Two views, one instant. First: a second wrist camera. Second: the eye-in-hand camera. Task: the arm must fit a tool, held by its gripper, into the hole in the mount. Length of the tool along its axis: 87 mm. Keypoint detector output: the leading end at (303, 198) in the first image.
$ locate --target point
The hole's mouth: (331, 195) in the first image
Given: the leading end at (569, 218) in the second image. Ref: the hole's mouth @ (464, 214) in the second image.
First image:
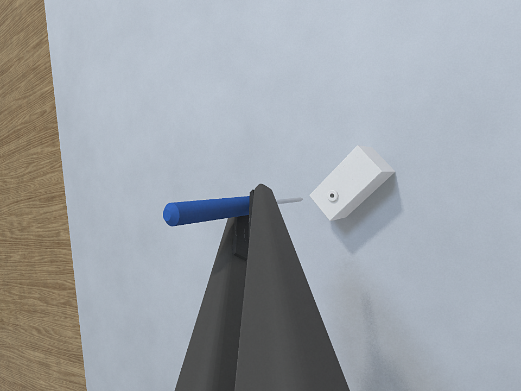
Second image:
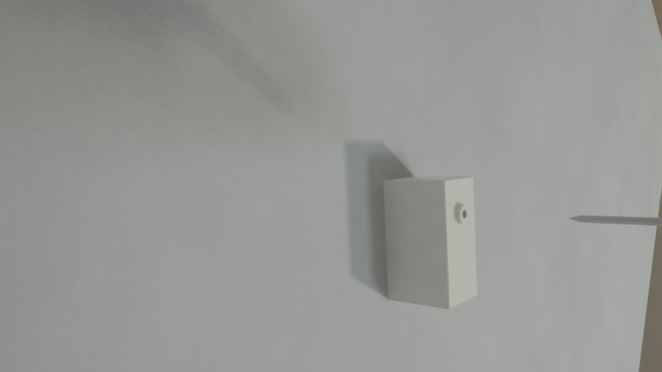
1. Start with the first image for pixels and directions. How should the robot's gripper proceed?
It's lined up and straight, so guide it straight in.
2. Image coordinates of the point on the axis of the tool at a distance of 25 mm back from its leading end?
(275, 202)
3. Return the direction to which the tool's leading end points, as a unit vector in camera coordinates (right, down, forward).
[0.59, -0.05, 0.80]
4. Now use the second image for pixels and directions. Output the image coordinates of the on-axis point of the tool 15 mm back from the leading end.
(625, 220)
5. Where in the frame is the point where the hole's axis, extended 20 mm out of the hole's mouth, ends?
(523, 216)
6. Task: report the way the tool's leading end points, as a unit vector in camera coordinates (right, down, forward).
[-0.76, 0.00, 0.65]
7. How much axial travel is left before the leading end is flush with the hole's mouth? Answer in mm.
34 mm
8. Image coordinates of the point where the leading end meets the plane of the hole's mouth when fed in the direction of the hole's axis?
(464, 214)
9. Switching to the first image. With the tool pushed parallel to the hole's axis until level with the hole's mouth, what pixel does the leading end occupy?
(332, 195)
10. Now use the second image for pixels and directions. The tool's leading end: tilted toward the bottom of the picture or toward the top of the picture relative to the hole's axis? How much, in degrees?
0°
